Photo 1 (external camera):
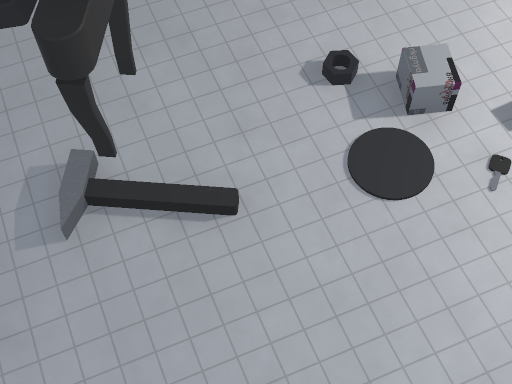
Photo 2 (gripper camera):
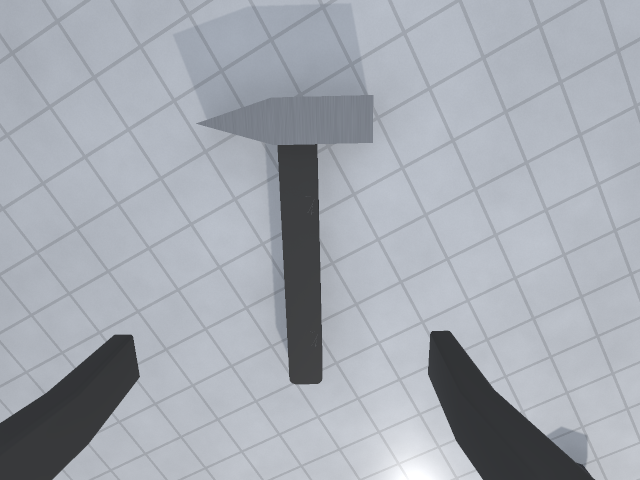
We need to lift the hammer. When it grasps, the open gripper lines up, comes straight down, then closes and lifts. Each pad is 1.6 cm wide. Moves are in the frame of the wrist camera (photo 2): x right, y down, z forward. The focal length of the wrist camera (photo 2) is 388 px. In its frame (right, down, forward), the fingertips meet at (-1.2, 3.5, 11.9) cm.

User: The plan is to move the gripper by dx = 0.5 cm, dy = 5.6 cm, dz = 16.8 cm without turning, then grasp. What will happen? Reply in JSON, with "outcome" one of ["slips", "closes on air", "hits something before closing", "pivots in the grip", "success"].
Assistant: {"outcome": "pivots in the grip"}

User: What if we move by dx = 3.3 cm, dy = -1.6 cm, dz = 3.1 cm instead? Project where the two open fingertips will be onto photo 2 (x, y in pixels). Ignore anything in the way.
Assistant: (258, 291) and (491, 288)

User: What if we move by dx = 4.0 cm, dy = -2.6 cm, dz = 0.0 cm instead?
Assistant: (266, 274) and (560, 270)

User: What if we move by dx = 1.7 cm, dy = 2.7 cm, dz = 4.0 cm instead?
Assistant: (222, 391) and (441, 389)
